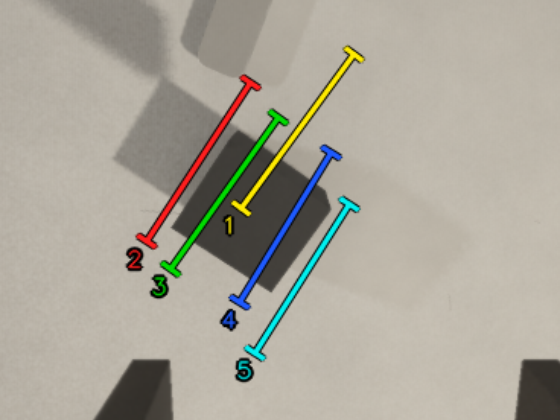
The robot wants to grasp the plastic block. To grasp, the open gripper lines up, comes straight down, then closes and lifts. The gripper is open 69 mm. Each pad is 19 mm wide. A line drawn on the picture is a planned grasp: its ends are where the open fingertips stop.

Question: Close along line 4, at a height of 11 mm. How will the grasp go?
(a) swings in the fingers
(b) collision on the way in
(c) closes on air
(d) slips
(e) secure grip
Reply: e
